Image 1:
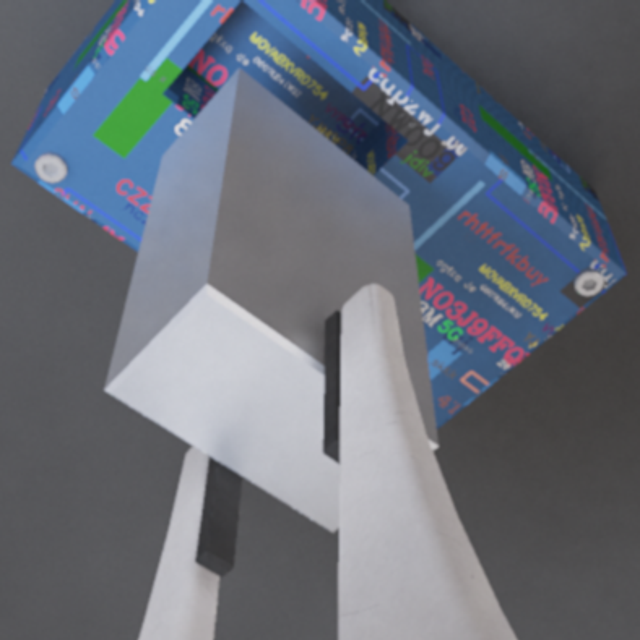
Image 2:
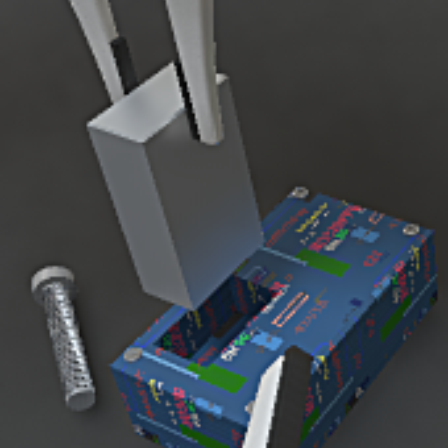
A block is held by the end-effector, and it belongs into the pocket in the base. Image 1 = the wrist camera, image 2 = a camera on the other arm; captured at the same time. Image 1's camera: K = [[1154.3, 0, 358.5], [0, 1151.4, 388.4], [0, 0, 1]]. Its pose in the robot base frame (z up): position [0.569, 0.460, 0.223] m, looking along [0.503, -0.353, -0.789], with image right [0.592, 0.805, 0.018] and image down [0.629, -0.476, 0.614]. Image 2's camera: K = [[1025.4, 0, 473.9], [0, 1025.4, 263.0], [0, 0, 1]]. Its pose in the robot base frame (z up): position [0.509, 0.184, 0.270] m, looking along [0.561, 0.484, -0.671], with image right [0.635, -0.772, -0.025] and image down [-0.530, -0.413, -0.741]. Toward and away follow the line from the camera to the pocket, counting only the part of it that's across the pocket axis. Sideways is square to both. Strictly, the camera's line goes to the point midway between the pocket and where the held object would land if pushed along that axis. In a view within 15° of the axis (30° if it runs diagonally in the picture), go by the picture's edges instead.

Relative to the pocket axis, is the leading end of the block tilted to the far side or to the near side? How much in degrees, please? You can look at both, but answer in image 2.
0.4 degrees to the near side
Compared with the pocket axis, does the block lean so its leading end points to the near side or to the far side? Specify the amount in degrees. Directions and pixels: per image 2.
0.4 degrees to the near side
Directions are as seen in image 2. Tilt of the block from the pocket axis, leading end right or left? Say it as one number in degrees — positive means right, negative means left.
0.4
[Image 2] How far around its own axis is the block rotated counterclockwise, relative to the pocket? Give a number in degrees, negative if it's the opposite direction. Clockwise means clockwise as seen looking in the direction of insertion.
0.0
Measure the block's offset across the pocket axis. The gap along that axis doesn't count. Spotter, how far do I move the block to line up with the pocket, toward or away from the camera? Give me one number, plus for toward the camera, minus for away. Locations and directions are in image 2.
+1 mm
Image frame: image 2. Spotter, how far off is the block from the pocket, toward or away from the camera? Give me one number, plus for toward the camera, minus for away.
-1 mm
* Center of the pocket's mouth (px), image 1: (287, 117)
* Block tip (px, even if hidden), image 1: (288, 179)
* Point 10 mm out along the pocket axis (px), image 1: (285, 143)
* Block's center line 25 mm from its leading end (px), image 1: (283, 260)
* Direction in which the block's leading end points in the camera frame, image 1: [-0.02, -0.61, 0.79]
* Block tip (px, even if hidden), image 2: (206, 267)
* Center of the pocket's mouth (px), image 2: (217, 318)
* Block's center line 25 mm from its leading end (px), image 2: (188, 204)
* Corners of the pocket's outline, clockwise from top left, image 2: (152, 345), (226, 272), (279, 292), (206, 368)
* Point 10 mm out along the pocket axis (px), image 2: (211, 295)
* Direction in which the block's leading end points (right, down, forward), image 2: [0.03, 0.74, 0.67]
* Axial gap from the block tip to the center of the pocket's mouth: 21 mm
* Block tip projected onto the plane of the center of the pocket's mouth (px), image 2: (219, 316)
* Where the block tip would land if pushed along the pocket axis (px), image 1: (291, 121)
